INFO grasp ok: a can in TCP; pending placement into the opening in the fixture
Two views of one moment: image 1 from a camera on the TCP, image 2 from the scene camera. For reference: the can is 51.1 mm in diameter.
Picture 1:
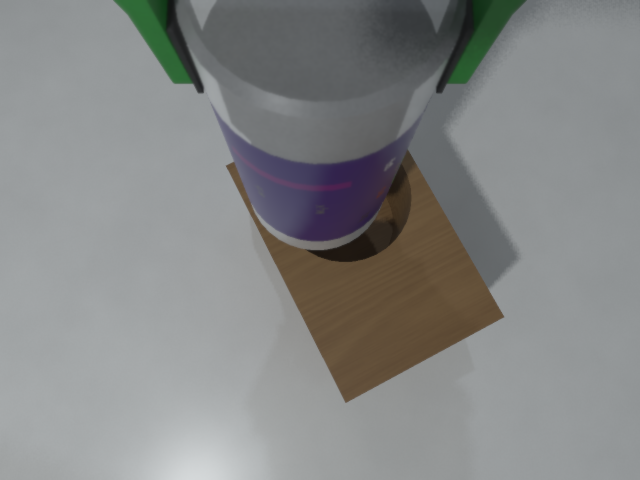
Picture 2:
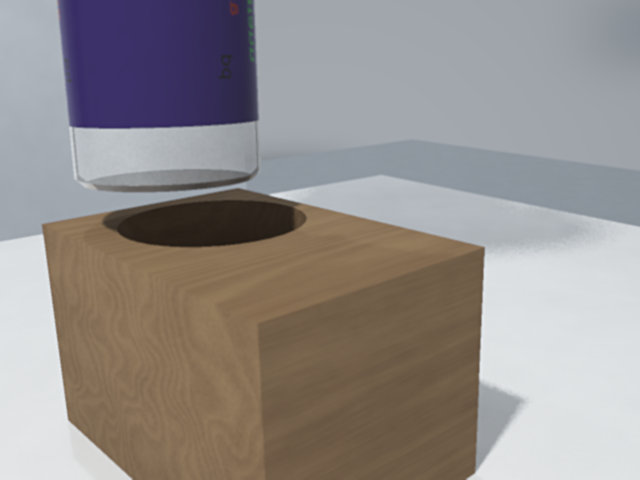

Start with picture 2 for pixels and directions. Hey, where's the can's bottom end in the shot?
(170, 179)
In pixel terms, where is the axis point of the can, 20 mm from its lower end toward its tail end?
(165, 107)
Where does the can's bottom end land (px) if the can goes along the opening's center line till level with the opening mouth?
(173, 223)
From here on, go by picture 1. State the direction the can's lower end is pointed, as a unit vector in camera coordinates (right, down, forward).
[-0.01, 0.23, 0.97]
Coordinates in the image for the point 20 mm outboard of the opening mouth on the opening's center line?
(347, 181)
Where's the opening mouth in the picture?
(344, 195)
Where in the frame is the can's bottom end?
(316, 185)
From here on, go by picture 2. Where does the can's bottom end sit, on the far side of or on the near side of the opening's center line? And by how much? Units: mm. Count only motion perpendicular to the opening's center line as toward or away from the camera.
0.1 mm to the near side
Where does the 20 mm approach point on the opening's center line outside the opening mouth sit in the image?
(208, 152)
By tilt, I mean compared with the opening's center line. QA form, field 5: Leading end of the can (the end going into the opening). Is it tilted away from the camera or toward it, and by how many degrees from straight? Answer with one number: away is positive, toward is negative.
-3°
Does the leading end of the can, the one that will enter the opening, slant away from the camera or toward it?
toward
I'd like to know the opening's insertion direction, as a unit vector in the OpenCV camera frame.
[0.02, 0.96, 0.27]
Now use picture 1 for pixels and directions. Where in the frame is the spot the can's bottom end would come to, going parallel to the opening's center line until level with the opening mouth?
(316, 194)
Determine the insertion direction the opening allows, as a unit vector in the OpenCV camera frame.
[0.00, 0.18, 0.98]
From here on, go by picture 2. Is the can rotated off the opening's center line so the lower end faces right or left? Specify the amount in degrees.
1° left
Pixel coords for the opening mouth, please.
(213, 220)
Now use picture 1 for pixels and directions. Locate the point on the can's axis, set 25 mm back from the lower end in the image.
(317, 160)
